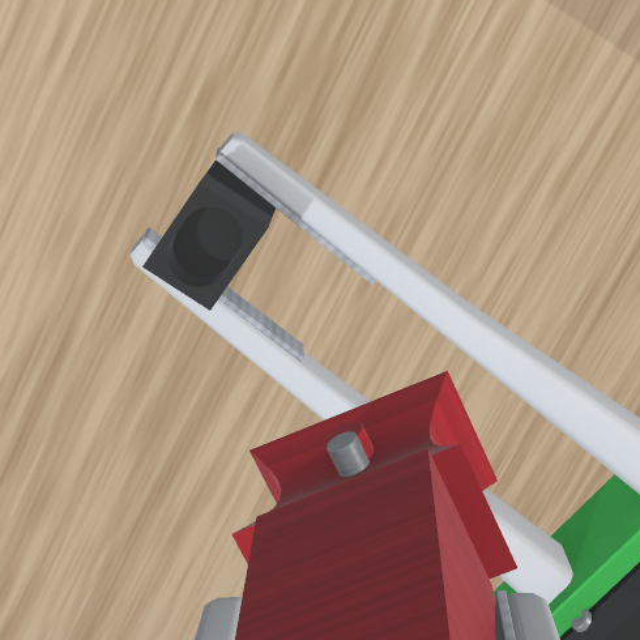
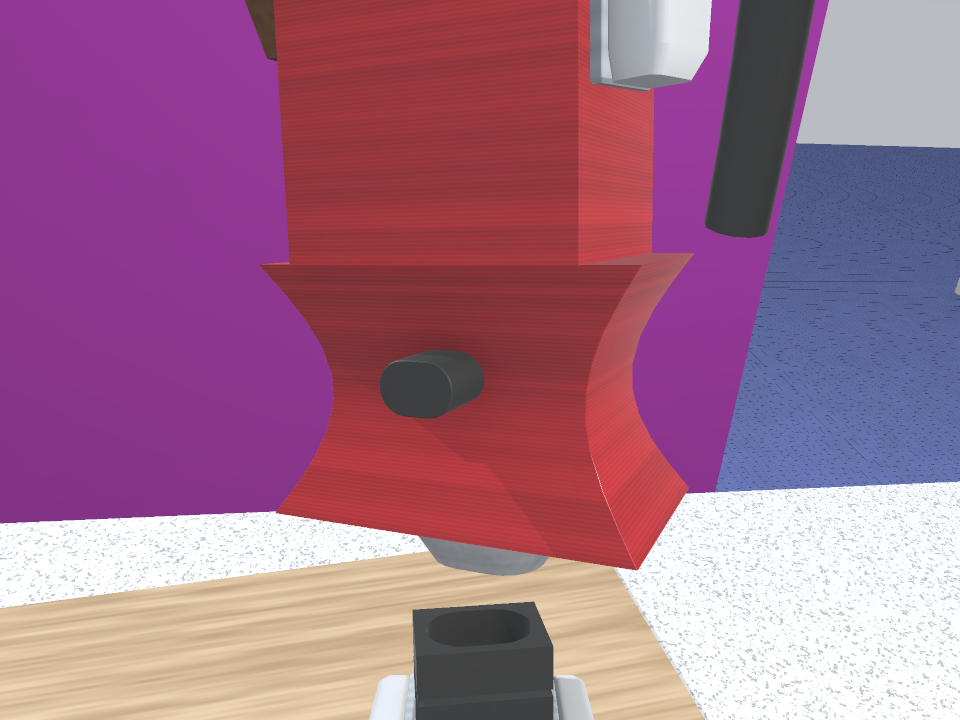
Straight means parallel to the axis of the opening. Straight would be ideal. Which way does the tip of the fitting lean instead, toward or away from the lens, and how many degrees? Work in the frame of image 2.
Away from the lens, 2°
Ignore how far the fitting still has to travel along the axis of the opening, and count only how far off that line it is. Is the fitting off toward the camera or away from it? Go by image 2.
toward
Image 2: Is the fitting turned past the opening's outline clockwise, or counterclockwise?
clockwise
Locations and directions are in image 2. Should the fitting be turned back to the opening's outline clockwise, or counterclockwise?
counterclockwise
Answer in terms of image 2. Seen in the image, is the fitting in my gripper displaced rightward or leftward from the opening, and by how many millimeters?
Rightward, 1.3 mm
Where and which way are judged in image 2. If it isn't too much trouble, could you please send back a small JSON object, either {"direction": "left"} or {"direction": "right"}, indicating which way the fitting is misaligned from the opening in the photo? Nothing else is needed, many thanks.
{"direction": "right"}
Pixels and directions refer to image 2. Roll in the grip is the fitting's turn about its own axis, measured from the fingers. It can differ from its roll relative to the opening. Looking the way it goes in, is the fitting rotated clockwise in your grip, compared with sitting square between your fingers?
No
